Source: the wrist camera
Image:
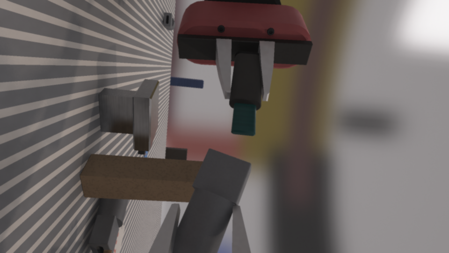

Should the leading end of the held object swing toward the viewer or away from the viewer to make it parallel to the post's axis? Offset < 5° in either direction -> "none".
Away
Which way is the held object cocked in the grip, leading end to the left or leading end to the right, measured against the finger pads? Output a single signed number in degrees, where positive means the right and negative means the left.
+20
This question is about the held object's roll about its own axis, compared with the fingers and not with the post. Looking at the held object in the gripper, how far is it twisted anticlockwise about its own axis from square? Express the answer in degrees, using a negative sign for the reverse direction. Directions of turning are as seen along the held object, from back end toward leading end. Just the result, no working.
+3
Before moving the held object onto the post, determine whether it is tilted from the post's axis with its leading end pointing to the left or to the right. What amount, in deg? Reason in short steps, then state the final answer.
Leading end at x=230, y=159
30 mm back along its center line: x=205, y=220
If it were straight, that would be at x=224, y=218
The difference has a component of 20.3 px to the left
At about 2.37 px/mm, that's 20.3 / 2.37 = 8.6 mm
Its back end leans asin(8.6 / 30) = 17° that way, so its leading end points to the right
Answer: Right, 17°
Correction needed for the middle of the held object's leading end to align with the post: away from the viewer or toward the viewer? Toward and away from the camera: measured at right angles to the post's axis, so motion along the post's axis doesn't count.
Toward
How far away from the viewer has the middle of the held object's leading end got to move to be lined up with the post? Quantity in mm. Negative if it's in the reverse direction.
-2.3
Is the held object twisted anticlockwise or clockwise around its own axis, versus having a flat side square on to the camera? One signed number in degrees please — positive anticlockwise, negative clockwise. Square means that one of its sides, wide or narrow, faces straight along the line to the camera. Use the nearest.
+10
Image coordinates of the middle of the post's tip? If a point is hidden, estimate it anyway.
x=243, y=134
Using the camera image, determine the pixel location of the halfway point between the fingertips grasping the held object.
x=206, y=207
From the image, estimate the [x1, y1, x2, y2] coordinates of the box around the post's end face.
[232, 132, 253, 135]
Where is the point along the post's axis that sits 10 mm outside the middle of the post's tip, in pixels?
x=242, y=149
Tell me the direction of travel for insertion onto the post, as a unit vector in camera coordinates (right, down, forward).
[0.10, -0.71, 0.70]
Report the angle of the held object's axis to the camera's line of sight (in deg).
74°
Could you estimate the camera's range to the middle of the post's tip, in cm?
14.1 cm
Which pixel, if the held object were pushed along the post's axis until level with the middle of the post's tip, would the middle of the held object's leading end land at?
x=232, y=136
